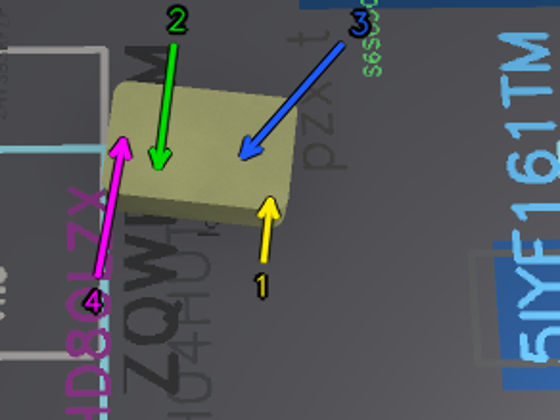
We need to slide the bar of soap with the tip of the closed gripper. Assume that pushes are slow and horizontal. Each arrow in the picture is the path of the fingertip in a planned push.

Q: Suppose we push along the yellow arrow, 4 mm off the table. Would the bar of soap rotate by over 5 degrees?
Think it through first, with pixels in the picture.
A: The push goes from [263, 260] to [270, 200].
In the picture, it goes mostly up.
The center of mass is at [200, 155]. Projected to the push's height, it's at [199, 161].
The push's line passes right of the center of mass.
Pushing up, right of the center of mass, turns it counterclockwise.
Answer: Yes.
